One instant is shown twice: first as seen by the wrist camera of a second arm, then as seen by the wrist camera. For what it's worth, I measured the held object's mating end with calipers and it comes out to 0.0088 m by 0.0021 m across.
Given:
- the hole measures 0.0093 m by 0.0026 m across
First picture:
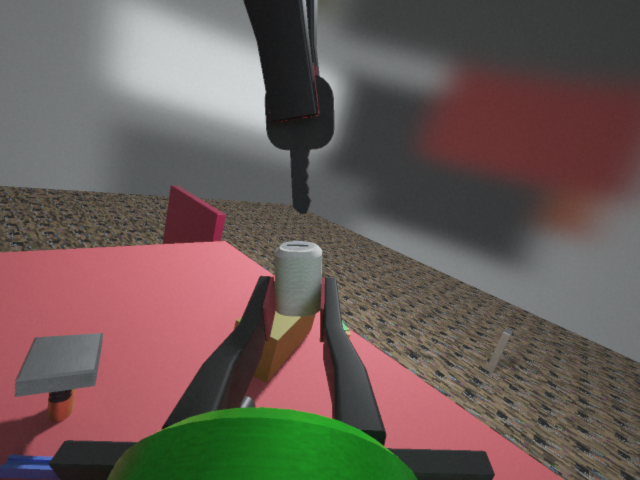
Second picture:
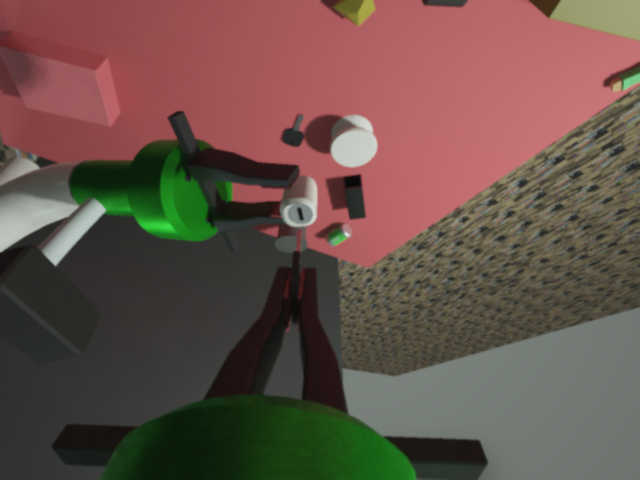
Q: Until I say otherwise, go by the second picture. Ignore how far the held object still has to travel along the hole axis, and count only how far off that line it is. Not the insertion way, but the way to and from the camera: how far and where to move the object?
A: 2.4 mm closer to the camera
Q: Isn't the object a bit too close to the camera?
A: No
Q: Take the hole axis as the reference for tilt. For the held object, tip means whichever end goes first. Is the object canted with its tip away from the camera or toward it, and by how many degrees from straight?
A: Tip away from the camera, 4°
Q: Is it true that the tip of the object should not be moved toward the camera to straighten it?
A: No
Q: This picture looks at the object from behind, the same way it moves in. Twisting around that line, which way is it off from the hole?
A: Clockwise.
